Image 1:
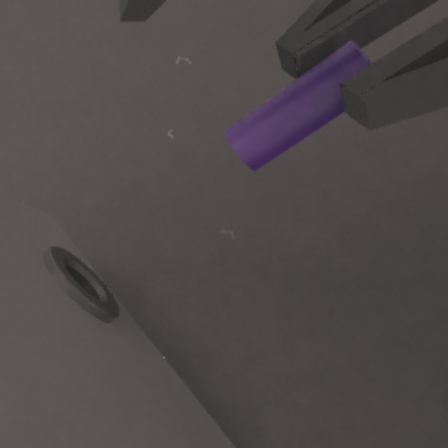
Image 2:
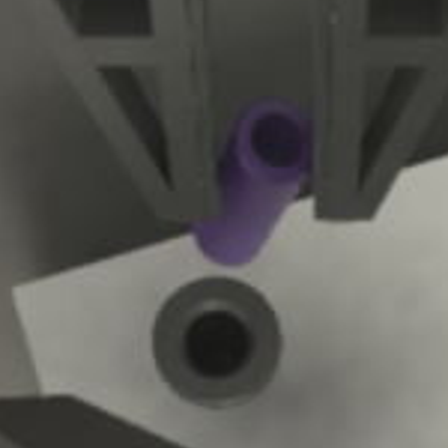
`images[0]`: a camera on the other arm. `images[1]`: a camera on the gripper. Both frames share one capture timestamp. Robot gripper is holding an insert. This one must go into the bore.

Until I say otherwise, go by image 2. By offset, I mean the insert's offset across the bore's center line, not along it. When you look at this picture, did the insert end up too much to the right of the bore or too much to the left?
right
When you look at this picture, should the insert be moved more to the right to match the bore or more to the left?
left
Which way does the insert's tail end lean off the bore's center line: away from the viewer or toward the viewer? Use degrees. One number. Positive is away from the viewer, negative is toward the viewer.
-4
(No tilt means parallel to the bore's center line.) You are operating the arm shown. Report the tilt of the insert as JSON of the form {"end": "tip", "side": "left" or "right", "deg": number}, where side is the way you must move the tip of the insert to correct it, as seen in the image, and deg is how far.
{"end": "tip", "side": "right", "deg": 14}
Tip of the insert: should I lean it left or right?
Right.
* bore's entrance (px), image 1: [85, 279]
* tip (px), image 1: [240, 150]
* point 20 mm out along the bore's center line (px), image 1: [164, 201]
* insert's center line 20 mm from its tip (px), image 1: [354, 71]
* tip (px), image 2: [228, 229]
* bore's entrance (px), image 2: [216, 339]
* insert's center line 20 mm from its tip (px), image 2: [271, 151]
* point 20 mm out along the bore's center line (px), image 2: [206, 284]
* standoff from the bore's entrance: 34.8 mm
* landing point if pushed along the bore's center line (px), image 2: [241, 336]
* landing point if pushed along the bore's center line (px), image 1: [94, 292]
